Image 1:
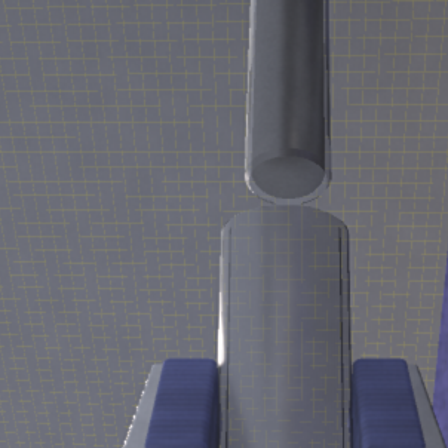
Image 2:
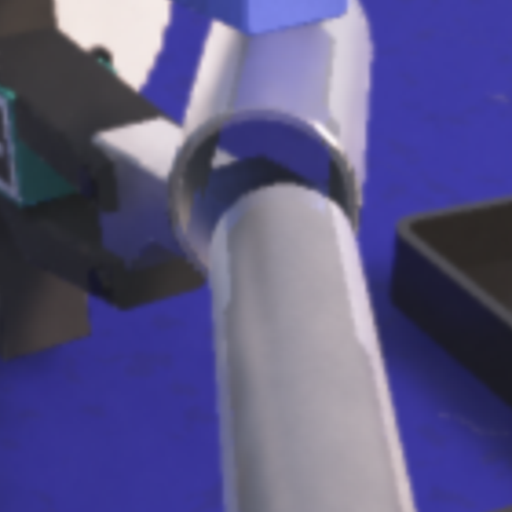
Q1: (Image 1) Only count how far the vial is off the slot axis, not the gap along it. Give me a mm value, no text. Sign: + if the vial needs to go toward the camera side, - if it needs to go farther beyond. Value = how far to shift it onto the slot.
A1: 3
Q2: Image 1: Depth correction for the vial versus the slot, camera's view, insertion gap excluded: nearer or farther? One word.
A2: nearer
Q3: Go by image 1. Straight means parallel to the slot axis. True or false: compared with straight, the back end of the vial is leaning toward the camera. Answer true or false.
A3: false
